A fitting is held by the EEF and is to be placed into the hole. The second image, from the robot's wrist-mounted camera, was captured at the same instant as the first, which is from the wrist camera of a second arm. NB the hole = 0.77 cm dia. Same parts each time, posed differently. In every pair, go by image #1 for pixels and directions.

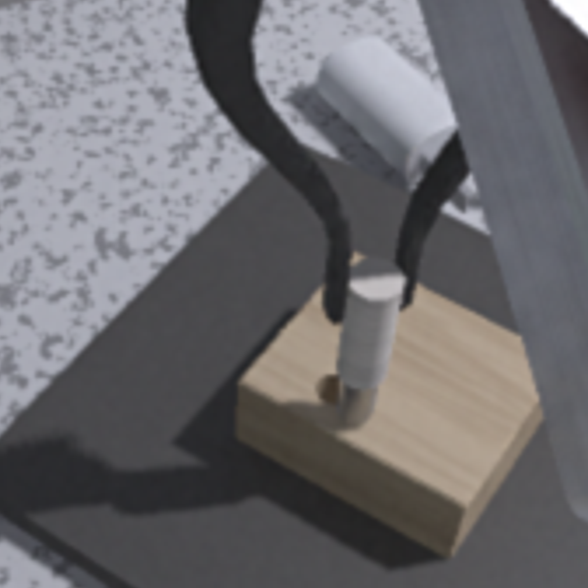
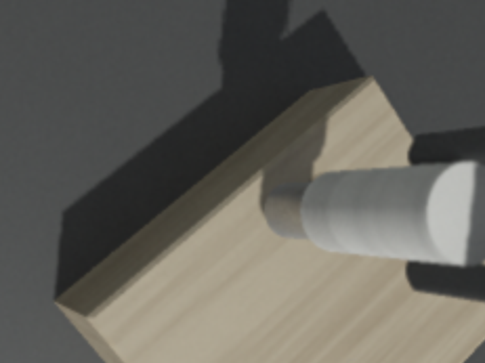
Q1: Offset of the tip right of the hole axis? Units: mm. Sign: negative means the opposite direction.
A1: 4.6
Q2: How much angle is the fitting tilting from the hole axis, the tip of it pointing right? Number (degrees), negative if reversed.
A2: 0.0
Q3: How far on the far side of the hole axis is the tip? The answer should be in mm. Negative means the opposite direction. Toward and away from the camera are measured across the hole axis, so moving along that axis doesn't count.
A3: -5.5
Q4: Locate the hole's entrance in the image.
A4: [334, 389]
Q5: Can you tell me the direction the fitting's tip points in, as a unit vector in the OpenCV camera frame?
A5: [-0.04, 0.66, 0.75]

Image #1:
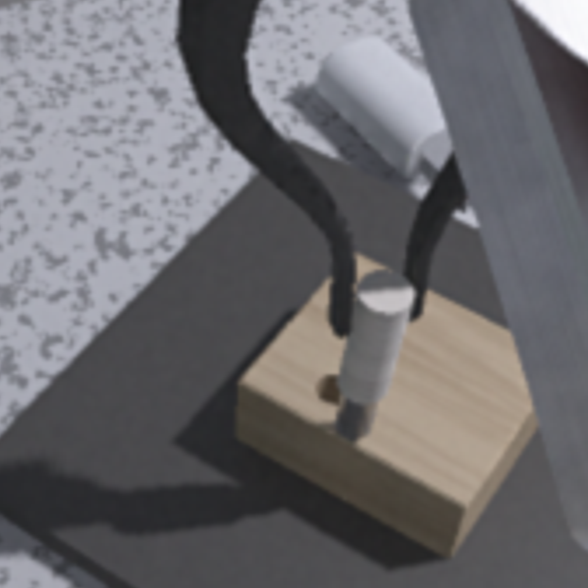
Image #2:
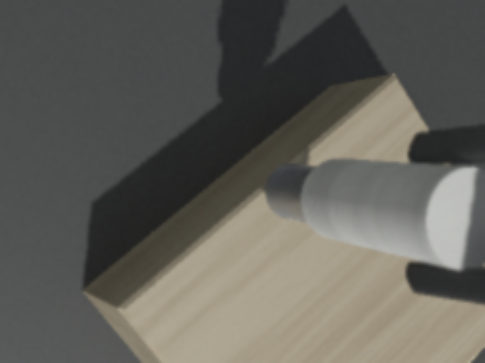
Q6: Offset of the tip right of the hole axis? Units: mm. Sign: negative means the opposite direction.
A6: 4.6
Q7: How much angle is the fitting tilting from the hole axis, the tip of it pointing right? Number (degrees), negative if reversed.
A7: -2.7
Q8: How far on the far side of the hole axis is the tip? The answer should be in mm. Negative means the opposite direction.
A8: -10.1
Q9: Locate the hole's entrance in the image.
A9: [334, 389]
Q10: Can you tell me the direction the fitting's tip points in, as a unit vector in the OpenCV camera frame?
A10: [-0.09, 0.67, 0.74]

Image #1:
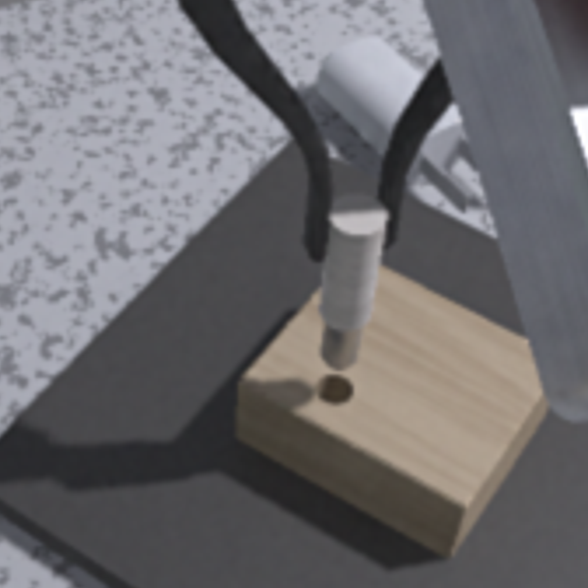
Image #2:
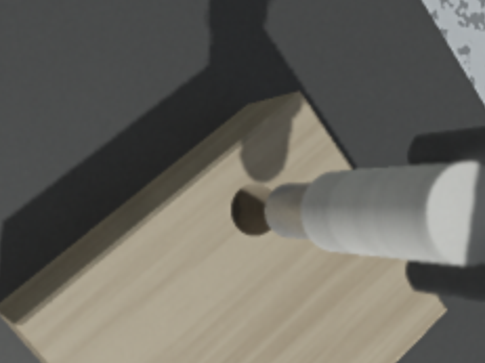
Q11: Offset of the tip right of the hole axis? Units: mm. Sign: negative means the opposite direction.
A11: 0.0
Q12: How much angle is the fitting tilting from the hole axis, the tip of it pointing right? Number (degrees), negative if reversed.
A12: 0.0
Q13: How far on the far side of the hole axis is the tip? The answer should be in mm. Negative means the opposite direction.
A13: 0.0
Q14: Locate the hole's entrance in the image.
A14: [334, 389]
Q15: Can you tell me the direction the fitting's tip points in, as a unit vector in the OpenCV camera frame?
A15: [-0.04, 0.66, 0.75]

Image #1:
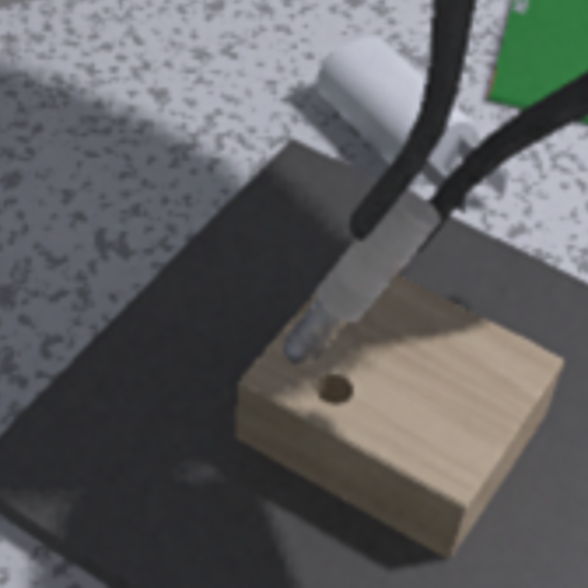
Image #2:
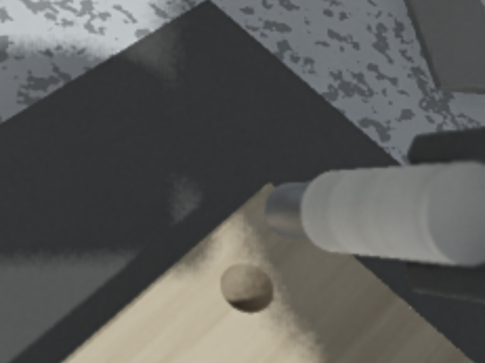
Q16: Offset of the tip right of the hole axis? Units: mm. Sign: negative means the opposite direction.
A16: -8.3
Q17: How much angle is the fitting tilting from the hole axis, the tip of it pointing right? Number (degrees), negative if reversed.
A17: -28.2
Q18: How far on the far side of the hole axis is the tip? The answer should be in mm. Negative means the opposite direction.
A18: 0.8
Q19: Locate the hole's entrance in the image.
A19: [334, 389]
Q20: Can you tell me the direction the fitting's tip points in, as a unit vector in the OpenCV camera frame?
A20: [-0.53, 0.69, 0.49]

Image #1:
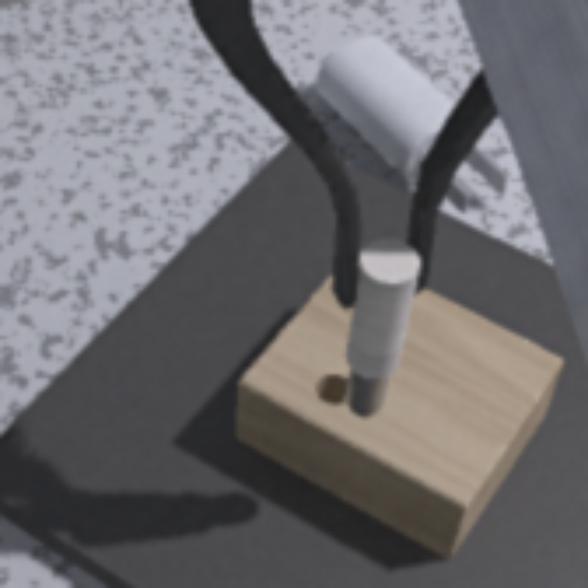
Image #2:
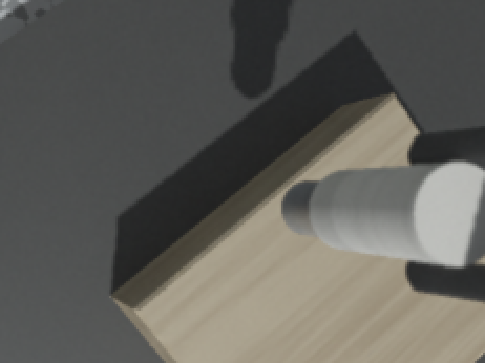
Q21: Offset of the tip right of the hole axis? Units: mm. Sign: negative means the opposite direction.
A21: 6.0
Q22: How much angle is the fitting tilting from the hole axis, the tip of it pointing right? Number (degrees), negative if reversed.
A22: -0.6
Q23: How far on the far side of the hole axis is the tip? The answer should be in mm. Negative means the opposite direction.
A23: -10.9
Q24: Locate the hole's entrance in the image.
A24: [334, 389]
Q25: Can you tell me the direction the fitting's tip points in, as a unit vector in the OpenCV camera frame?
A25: [-0.05, 0.66, 0.75]

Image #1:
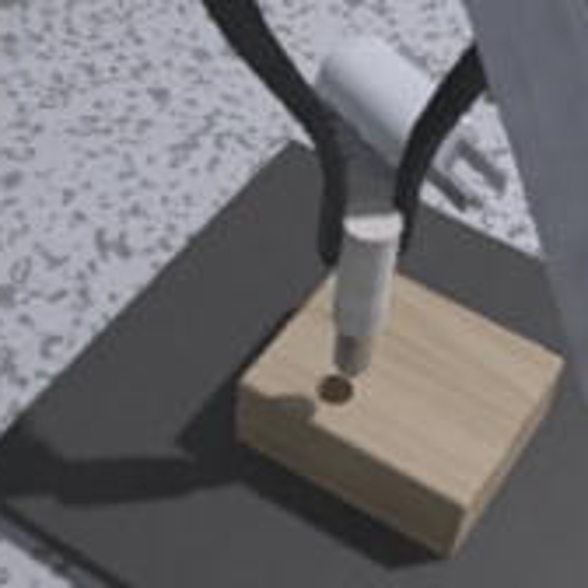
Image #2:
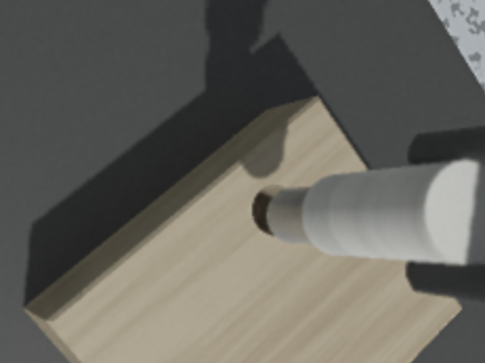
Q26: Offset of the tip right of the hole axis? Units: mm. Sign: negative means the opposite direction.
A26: 2.5
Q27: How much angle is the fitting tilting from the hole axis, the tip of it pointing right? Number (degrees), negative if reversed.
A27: 0.0
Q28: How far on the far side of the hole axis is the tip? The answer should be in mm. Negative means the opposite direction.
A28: -3.1
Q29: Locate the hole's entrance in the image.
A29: [334, 389]
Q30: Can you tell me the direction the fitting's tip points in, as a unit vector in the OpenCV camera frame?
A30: [-0.04, 0.66, 0.75]
